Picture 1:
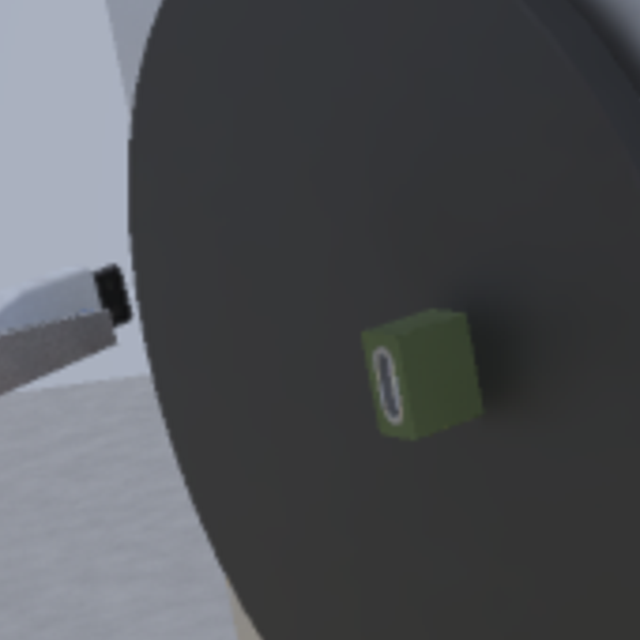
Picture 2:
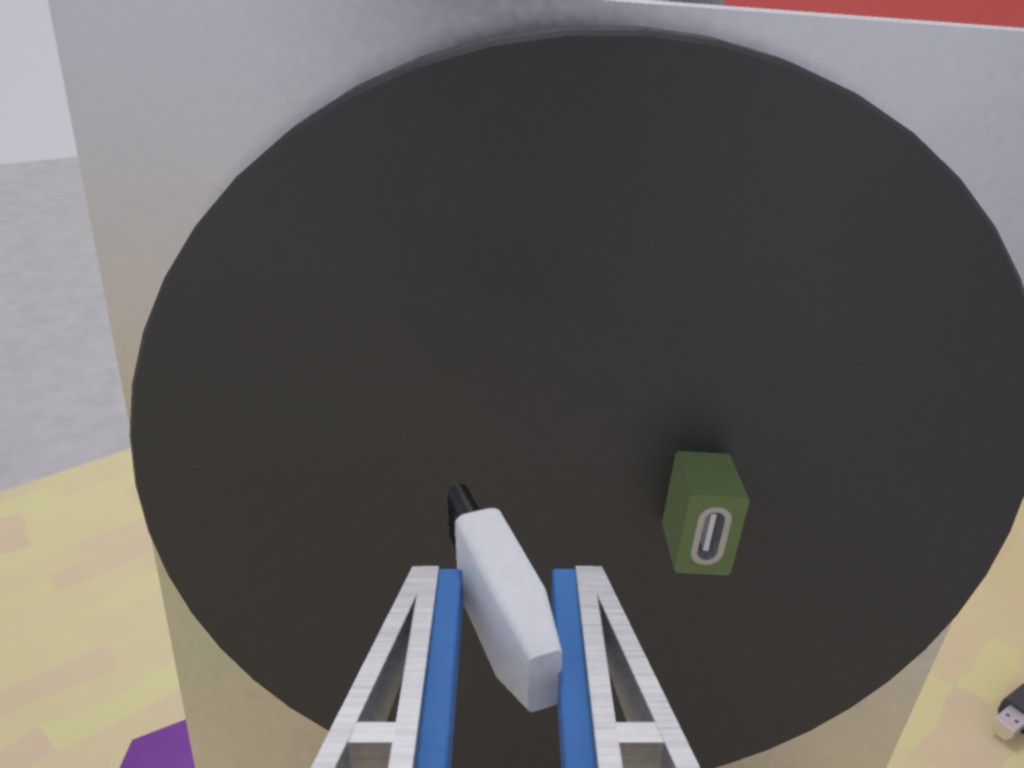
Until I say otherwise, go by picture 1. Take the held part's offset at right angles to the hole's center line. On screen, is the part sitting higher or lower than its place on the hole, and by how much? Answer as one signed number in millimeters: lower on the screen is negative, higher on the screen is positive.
+23 mm
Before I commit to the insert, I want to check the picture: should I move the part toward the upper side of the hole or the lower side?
Move it toward the lower side in the picture.
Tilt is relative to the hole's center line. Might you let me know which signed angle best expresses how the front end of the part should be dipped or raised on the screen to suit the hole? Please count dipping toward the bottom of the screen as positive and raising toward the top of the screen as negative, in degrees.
+4°
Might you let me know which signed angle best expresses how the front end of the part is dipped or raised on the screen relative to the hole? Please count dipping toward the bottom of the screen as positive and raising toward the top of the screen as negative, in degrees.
-4°
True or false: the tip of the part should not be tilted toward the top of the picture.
True
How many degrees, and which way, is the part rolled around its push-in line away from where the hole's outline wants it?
4° counterclockwise.
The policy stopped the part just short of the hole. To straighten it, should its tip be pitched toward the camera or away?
Its tip should be pitched toward the camera.
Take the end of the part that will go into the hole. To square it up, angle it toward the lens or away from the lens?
Toward the lens
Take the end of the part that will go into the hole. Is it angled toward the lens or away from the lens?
Away from the lens
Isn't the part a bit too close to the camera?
No
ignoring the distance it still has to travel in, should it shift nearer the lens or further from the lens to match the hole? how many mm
nearer the lens, 31 mm
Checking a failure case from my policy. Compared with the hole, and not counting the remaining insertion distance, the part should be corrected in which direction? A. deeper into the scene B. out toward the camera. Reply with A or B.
B
